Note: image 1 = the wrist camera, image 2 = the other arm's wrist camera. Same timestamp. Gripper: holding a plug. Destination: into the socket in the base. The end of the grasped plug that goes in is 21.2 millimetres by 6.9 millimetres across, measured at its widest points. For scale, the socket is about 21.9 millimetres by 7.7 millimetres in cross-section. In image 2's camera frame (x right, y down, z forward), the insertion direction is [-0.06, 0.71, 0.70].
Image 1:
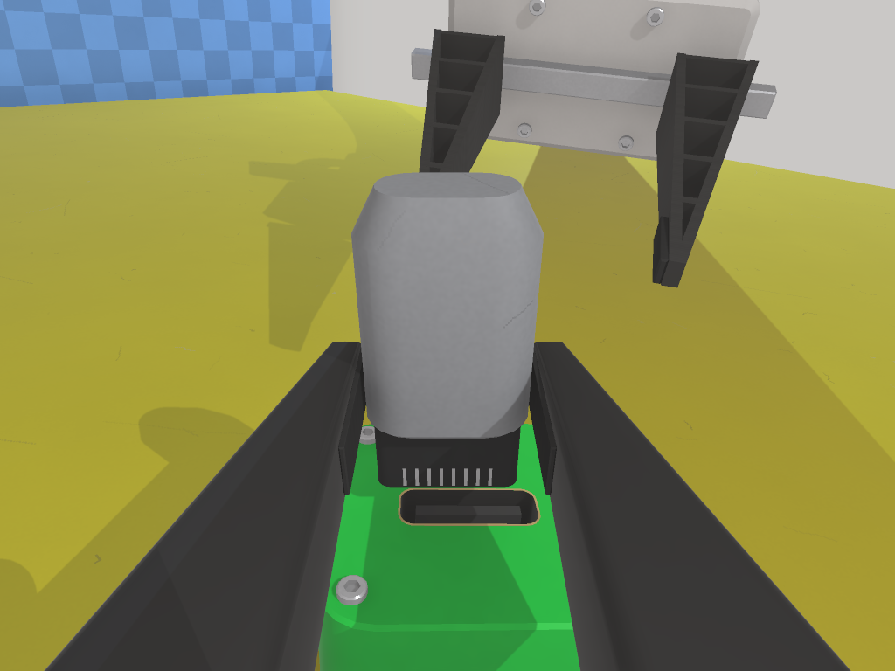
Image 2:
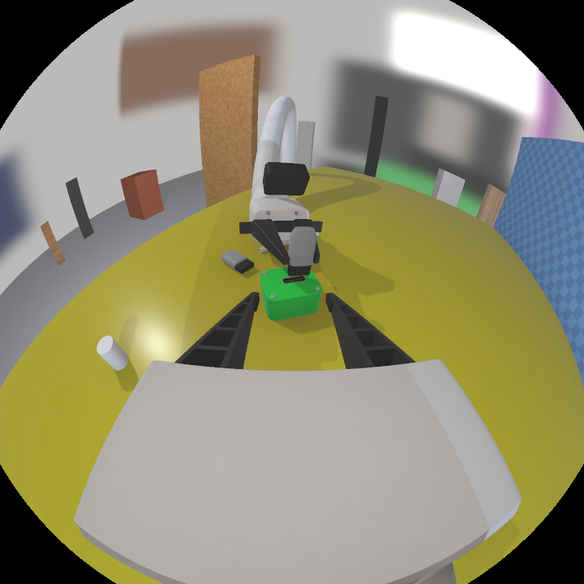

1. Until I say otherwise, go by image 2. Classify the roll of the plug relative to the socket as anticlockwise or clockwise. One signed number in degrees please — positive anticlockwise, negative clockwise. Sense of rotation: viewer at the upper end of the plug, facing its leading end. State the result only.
-3
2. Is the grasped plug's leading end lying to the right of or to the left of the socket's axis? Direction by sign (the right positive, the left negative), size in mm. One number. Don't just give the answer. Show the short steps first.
Leading end at [298, 273], socket at [294, 279]
Gap along the axis ≈ 6.7 mm
Pushed straight in, it lands at [298, 279]
Its miss has a component of 3.9 px to the right
Scale that way ≈ 1.04 px/mm
Offset = 3.9 / 1.04 = 3.8 mm
Answer: 3.8
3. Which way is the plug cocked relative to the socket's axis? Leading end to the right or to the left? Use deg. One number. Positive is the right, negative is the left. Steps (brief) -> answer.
Leading end at [298, 273]
30 mm back along its center line: [302, 245]
If it were straight, that would be at [301, 246]
The difference has a component of 1.1 px to the right
At about 1.16 px/mm, that's 1.1 / 1.16 = 0.9 mm
Its upper end leans asin(0.9 / 30) = 2° that way, so its leading end points to the left
Answer: -2
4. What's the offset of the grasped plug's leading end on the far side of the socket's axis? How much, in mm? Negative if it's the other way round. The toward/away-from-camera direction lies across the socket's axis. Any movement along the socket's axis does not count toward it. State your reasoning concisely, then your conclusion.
Image 2: leading end at [298, 273], socket at [294, 279]
Image 1: leading end at [447, 471], socket at [468, 506]
Let g be the gap along the axis, d the offset away from image 2's camera, and s the offset to the right in image 2
s ≈ 3.7 mm
In image 2 it looks 5.8 mm out along the axis: 0.77 g + 0.63 d - 0.01 s = 5.8
In image 1 it looks 4.8 mm out along the axis: 0.73 g - 0.67 d + 0.15 s = 4.8
Solving: g = 6.7 mm, d = 1.0 mm
Answer: 1.0
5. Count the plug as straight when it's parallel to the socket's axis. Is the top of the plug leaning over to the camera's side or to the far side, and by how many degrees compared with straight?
To the far side, 5 degrees.
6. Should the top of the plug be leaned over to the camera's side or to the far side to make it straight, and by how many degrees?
To the camera's side, 5 degrees.
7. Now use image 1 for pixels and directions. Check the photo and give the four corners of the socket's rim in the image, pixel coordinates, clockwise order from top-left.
[400, 489], [532, 490], [540, 524], [400, 524]
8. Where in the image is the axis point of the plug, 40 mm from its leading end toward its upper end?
[447, 229]
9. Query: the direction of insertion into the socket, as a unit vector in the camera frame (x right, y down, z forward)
[-0.05, 0.89, 0.46]
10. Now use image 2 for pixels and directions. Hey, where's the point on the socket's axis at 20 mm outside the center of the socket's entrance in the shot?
[295, 262]
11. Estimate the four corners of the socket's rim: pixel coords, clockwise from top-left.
[282, 278], [303, 275], [306, 280], [284, 283]
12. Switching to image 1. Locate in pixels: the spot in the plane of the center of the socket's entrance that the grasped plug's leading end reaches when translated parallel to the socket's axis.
[445, 504]
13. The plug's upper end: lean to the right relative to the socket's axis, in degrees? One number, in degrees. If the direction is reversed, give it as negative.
-3
